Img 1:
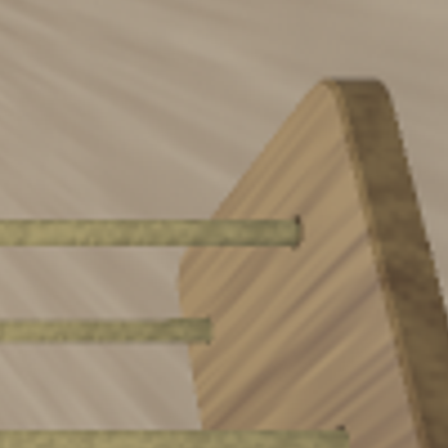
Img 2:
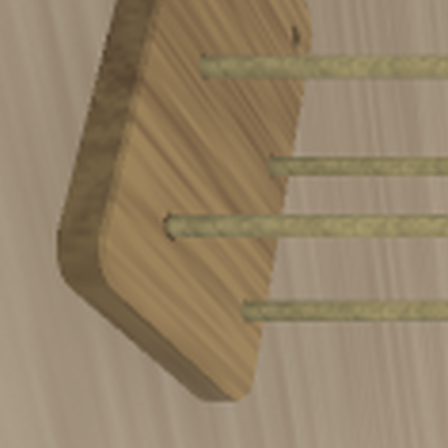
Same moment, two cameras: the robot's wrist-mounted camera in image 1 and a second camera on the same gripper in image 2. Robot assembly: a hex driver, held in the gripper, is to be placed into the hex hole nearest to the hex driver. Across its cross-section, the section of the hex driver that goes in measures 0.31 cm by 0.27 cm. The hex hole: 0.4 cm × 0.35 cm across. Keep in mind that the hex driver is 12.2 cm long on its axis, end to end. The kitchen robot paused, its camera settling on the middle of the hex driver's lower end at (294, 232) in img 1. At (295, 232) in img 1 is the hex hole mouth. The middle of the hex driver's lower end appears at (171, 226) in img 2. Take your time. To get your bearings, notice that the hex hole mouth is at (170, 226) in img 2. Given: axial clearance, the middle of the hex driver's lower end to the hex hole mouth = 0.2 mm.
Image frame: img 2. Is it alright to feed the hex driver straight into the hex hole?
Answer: Yes. It's lined up and straight, so push it straight in.
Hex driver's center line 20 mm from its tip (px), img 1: (120, 233)
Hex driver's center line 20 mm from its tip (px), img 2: (320, 226)
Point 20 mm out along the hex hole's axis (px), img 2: (319, 226)
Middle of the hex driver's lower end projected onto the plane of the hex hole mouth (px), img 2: (170, 226)
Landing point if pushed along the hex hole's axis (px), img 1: (295, 232)
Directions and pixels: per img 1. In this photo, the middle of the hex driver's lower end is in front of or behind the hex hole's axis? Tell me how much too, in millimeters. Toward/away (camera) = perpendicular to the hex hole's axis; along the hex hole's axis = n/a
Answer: 0.0 mm
